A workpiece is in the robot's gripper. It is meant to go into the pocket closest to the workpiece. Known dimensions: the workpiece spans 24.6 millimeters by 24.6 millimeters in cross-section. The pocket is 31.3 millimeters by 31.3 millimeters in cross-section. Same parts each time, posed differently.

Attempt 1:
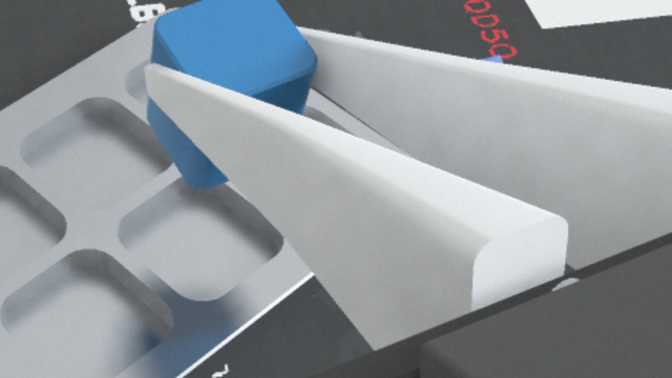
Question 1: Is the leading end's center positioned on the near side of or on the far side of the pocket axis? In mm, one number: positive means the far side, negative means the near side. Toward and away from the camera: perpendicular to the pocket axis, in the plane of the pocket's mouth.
3
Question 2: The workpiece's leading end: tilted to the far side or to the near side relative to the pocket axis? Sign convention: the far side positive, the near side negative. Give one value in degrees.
7
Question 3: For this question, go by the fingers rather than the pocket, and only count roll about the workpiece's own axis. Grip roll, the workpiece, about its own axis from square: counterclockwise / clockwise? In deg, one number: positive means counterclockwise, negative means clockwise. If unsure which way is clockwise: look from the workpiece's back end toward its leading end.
0
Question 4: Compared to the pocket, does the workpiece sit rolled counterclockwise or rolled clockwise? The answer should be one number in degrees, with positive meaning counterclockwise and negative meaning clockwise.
-17
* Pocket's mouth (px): (200, 234)
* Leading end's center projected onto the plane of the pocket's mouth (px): (203, 226)
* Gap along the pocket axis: 30 mm

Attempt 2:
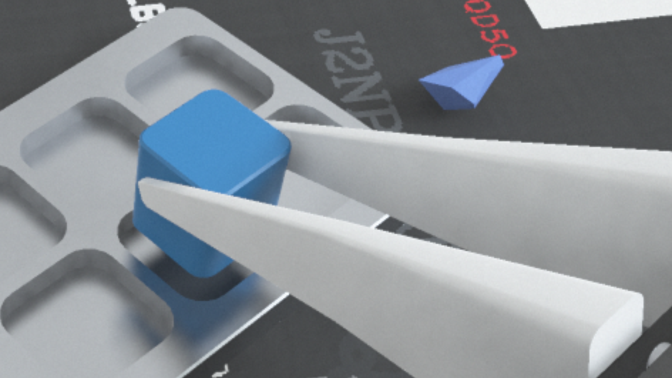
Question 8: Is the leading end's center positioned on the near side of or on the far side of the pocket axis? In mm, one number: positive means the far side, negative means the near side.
0
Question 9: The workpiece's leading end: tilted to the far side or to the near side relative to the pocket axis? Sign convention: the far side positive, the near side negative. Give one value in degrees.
0
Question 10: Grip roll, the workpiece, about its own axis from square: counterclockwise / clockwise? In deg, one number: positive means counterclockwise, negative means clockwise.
0
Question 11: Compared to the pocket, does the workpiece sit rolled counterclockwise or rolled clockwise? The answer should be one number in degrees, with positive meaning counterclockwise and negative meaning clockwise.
0
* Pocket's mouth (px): (200, 234)
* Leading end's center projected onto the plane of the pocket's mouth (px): (200, 234)
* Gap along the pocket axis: 3 mm

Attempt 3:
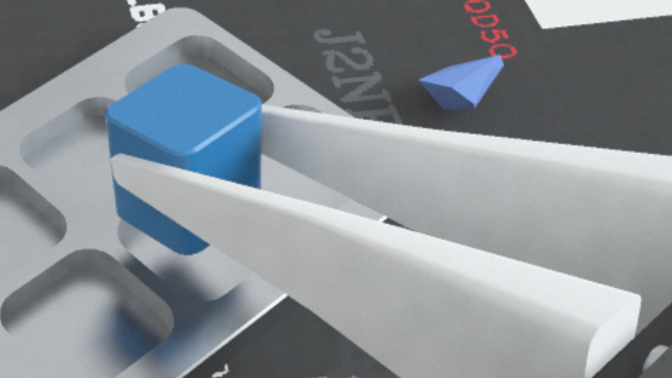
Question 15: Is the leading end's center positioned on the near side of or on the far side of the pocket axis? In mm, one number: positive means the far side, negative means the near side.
-4
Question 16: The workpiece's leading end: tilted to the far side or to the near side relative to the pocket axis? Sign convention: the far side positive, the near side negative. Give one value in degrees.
-8
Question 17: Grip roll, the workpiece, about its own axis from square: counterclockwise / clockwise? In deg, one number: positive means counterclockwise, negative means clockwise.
-1
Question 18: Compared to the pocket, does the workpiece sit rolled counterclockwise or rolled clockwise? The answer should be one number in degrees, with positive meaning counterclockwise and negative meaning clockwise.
0
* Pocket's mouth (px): (200, 234)
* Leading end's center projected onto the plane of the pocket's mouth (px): (182, 245)
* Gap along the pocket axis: 13 mm

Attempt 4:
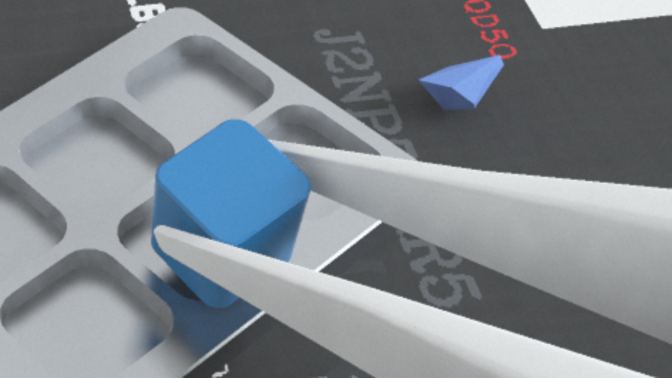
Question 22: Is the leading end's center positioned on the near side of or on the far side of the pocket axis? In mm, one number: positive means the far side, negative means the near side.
-5
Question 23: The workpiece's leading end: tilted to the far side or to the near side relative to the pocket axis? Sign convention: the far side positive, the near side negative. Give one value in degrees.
8
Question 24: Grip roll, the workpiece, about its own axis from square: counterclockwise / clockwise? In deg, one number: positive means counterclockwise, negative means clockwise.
-11
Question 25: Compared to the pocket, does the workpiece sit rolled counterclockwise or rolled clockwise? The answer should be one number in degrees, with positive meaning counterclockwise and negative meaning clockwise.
-4
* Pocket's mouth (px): (200, 234)
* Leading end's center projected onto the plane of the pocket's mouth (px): (219, 254)
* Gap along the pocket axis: 2 mm

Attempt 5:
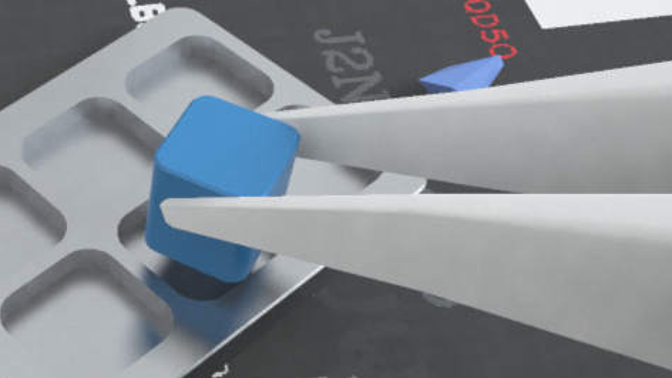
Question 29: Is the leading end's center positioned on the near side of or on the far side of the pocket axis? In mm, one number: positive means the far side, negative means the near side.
-2
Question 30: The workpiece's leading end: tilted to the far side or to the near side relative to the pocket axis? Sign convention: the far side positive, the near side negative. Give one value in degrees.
0
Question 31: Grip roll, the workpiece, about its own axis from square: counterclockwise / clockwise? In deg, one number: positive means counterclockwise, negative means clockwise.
0
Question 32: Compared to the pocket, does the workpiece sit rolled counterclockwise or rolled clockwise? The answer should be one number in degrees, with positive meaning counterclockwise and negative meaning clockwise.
19
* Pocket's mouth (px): (200, 234)
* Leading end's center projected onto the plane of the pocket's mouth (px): (209, 241)
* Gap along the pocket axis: 4 mm

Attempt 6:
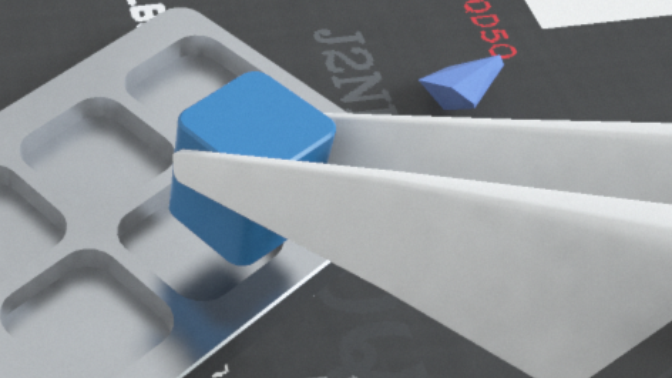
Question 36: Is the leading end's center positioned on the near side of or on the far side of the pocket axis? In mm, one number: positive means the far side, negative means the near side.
-1
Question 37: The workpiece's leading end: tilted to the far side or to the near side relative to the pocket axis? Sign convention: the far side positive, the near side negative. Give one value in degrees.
-1
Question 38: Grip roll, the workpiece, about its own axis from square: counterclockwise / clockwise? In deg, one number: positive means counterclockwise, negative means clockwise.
2
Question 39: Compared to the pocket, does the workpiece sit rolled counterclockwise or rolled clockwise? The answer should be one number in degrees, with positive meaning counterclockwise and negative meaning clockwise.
-2
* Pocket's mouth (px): (200, 234)
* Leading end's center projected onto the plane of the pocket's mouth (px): (234, 244)
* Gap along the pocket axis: 11 mm

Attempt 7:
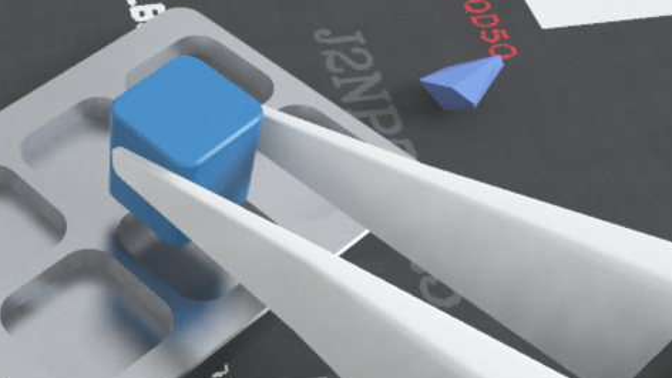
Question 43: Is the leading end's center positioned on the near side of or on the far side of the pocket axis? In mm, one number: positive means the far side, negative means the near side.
5
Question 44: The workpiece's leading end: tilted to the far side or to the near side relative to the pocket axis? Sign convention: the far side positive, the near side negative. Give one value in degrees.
3
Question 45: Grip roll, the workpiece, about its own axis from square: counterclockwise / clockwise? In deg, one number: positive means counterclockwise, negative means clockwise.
0
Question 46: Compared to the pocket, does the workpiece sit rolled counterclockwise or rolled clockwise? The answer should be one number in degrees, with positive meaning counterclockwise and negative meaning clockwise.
0
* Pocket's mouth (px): (200, 234)
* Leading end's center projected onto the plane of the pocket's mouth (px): (175, 215)
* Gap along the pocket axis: 8 mm

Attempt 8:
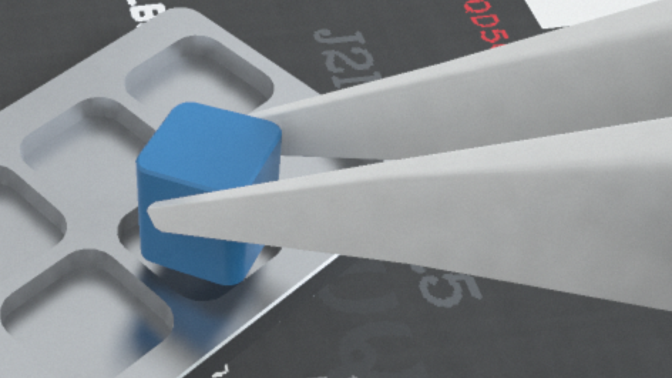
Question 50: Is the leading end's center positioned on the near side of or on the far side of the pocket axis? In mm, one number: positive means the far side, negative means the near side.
-4
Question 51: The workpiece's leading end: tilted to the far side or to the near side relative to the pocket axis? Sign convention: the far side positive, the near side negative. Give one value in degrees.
-5
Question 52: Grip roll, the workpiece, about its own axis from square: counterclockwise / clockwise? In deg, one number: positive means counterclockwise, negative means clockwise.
0
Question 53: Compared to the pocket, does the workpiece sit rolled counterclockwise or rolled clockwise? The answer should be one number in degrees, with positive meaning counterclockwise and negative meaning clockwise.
20
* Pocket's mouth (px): (200, 234)
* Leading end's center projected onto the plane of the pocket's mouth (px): (206, 250)
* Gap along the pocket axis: 4 mm
